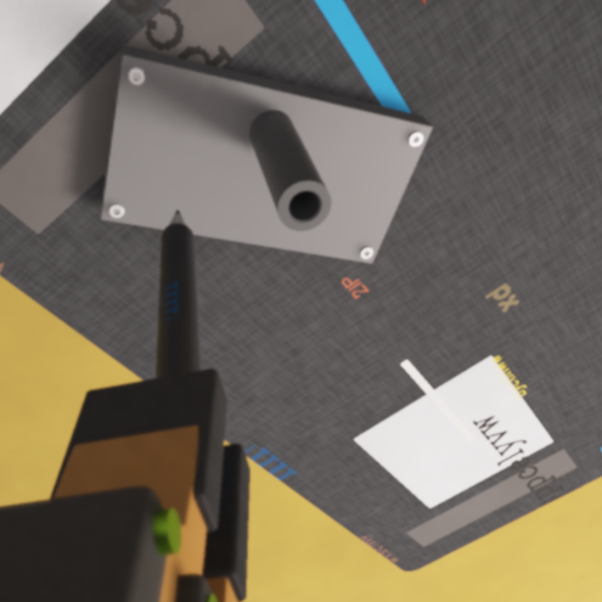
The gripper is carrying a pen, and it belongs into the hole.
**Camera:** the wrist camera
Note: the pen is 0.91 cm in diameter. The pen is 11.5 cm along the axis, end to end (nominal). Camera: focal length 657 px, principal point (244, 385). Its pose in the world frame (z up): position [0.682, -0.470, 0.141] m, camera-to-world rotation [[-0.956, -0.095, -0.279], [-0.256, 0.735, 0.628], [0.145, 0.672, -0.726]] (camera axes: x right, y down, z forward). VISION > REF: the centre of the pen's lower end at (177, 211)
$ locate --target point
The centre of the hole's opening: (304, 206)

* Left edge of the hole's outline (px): (289, 211)
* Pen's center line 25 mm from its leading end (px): (177, 246)
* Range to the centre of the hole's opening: 21.3 cm
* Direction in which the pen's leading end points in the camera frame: [-0.08, -0.60, 0.80]
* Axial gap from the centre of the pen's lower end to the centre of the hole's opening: 0 mm
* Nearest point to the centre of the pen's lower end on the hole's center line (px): (304, 207)
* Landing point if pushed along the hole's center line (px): (177, 210)

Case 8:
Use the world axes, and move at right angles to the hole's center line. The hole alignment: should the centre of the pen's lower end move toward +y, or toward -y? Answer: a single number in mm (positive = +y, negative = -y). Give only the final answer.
-9

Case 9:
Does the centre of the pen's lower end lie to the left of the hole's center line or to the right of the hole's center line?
Left

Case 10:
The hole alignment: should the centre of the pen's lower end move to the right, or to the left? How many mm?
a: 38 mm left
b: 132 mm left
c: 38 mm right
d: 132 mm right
c

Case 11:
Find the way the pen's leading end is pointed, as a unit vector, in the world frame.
[-0.09, 0.08, -0.99]

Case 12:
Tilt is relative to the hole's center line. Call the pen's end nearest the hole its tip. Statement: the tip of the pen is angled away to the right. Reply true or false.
true

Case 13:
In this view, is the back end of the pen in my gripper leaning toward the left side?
Yes

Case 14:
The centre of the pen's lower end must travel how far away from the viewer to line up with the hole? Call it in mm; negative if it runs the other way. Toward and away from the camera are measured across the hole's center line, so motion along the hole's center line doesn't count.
12

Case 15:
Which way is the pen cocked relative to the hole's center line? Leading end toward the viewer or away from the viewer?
Away

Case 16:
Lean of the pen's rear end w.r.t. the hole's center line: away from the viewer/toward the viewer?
Toward

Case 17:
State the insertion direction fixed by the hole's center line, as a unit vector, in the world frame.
[0.00, 0.00, -1.00]
